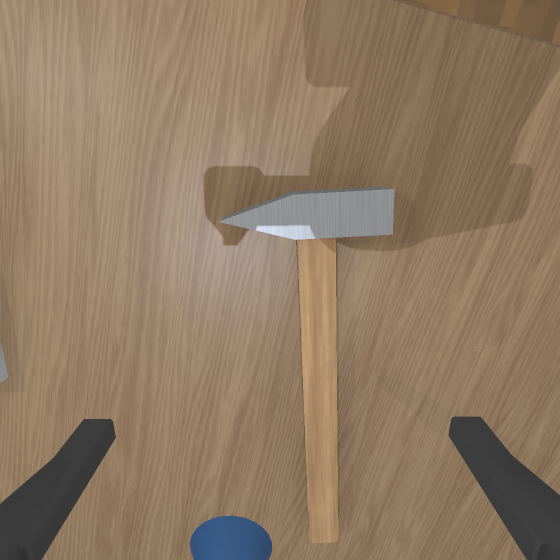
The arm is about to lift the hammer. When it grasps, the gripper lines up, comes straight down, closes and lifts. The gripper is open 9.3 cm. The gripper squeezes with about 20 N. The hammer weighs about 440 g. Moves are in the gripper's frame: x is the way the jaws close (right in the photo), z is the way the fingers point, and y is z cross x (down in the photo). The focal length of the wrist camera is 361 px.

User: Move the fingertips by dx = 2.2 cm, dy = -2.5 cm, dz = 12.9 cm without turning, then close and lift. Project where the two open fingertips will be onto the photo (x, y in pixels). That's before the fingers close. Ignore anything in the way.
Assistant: (239, 245) and (394, 244)

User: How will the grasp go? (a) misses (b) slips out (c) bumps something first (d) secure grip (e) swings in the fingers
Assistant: d

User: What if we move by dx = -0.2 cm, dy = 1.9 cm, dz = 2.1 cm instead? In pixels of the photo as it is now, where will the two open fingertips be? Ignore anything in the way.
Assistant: (144, 432) and (409, 430)

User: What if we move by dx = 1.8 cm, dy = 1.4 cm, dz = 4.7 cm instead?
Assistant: (212, 377) and (436, 376)
